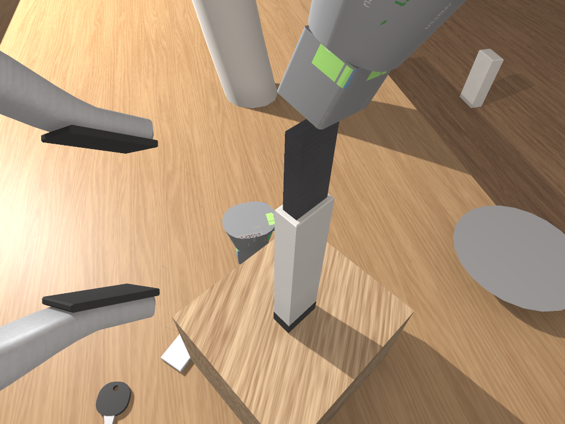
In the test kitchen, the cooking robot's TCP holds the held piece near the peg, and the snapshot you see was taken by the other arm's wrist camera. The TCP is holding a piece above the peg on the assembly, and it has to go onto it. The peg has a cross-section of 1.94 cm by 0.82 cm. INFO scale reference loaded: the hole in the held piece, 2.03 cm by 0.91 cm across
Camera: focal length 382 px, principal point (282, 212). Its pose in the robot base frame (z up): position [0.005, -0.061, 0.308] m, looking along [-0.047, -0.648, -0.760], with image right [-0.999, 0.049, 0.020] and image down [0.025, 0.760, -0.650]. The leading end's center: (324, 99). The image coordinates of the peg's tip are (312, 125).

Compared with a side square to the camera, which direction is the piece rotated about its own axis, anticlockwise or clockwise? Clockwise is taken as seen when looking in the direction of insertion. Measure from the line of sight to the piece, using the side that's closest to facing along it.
clockwise
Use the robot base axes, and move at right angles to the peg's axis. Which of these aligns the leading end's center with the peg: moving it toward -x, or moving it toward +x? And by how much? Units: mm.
+x, 2.7 mm
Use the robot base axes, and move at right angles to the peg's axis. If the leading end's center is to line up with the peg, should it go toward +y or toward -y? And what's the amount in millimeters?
-y, 1.7 mm
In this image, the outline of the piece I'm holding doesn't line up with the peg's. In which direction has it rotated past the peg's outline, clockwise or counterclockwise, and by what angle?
Counterclockwise, 4°.
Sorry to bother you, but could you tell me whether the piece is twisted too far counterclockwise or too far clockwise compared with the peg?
Counterclockwise
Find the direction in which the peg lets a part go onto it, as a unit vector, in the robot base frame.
[0.00, 0.00, -1.00]
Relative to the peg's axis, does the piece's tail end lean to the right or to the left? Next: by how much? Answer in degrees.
right, 20 deg
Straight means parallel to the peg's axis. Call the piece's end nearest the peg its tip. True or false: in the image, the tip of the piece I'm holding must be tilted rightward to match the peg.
True
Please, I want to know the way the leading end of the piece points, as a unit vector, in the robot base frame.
[0.35, -0.03, -0.94]
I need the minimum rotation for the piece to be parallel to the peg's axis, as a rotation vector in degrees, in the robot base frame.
[2, 20, 0]
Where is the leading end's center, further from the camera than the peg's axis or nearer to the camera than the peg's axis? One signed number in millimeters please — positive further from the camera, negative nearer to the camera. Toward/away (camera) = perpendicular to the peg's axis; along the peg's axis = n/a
-1.2
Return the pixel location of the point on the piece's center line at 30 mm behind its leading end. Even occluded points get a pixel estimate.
(373, 10)
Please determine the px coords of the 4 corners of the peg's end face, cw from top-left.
(285, 131), (322, 109), (339, 119), (302, 142)
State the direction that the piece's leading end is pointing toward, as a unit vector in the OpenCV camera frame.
[-0.37, 0.60, 0.71]
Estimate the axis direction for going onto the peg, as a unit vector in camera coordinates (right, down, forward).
[-0.02, 0.65, 0.76]
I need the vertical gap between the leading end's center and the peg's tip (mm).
11.3 mm
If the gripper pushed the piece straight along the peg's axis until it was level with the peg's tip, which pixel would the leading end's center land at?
(320, 128)
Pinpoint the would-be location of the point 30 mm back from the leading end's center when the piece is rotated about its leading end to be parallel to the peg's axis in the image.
(335, 2)
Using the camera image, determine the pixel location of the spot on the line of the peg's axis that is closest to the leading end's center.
(315, 97)
